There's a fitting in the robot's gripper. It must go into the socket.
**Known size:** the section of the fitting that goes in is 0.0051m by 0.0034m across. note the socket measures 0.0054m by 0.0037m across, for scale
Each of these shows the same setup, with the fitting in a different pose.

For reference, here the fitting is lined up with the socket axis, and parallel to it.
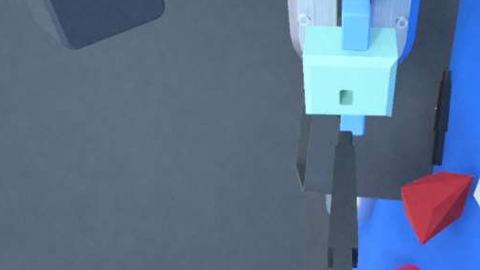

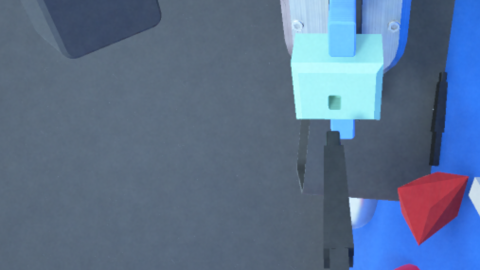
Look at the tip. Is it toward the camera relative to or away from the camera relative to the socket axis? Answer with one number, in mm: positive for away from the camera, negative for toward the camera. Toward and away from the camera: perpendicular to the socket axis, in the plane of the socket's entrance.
-3.2
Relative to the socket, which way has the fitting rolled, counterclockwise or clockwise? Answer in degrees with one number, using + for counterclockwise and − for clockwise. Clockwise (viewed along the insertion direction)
-1
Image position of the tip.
[333, 137]

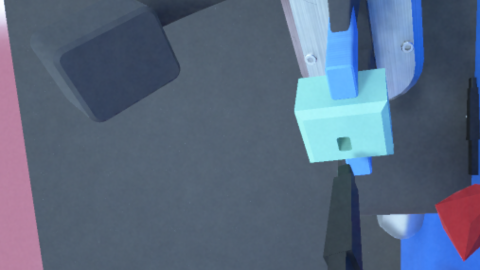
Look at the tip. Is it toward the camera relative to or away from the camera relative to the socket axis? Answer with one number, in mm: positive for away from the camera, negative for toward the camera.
1.3
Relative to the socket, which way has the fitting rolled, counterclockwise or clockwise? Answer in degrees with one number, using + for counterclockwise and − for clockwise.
10
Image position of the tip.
[346, 172]

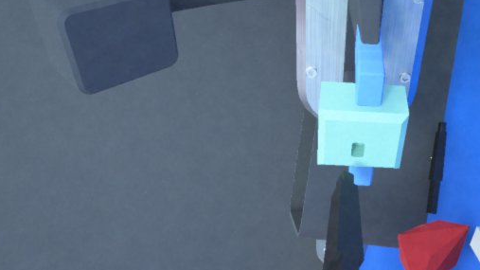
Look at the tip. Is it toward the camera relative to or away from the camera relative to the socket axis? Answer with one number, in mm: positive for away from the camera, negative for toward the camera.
0.3
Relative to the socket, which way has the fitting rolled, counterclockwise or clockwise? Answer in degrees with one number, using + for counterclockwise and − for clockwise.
-22
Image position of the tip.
[344, 179]

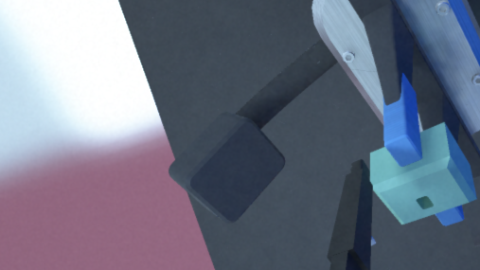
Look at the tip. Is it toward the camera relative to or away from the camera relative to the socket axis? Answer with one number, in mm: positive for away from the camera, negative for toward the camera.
-17.8
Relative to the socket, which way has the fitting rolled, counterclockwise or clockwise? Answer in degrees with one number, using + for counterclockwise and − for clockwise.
-2
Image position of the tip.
[361, 167]

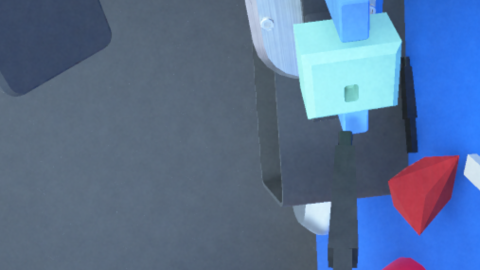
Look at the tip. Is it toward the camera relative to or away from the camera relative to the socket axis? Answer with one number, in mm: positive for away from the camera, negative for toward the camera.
5.7
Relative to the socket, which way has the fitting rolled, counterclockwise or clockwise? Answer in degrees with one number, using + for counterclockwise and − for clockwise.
-2
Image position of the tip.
[345, 137]

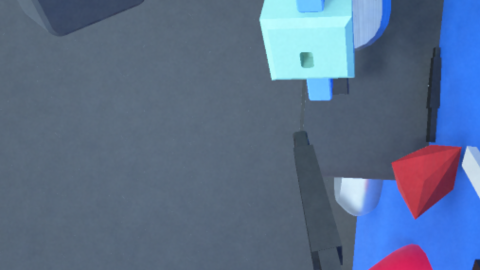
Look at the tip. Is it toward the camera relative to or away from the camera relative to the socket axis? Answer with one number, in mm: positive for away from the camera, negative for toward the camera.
3.8
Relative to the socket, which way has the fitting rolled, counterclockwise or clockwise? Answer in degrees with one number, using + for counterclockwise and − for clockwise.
-2
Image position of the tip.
[300, 138]

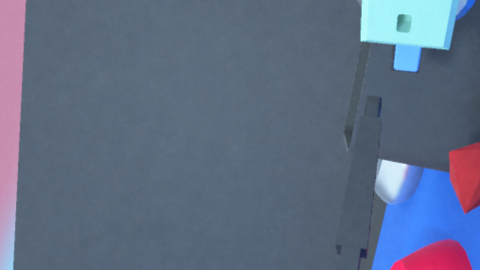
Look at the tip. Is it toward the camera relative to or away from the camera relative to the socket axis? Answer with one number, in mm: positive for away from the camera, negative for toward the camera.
3.1
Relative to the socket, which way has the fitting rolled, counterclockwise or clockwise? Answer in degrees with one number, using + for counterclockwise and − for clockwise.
0
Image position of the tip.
[374, 102]
